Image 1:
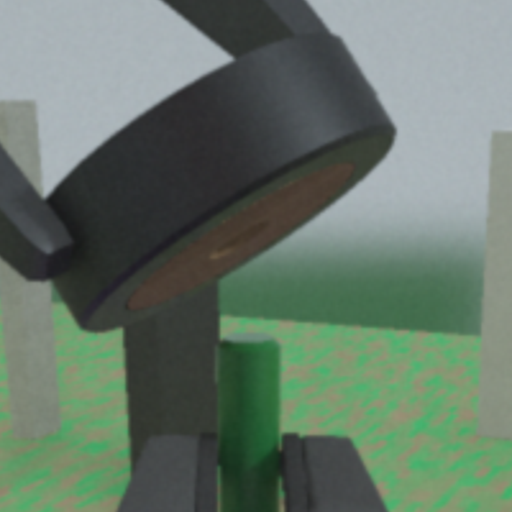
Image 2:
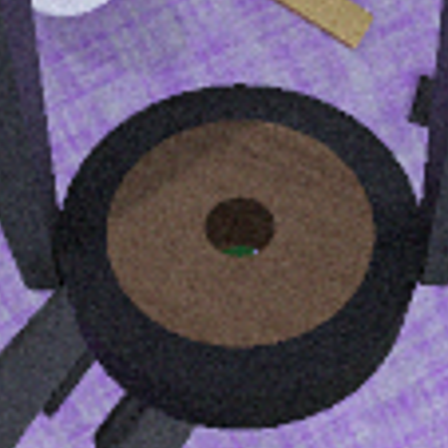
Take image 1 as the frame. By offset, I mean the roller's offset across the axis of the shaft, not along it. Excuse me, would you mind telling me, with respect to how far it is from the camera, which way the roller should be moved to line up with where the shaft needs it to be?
Farther from the camera
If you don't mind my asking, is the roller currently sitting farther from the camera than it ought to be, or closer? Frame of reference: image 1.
closer
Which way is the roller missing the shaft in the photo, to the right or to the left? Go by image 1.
It's missing it to the left.
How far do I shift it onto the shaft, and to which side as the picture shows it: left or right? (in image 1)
1 mm to the right
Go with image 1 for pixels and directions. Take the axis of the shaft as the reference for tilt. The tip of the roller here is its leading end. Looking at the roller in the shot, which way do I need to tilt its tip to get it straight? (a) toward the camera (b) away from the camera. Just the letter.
b
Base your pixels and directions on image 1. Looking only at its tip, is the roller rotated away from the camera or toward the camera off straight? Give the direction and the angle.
Toward the camera, 17°
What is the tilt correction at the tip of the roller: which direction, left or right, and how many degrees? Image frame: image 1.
Left, 31°
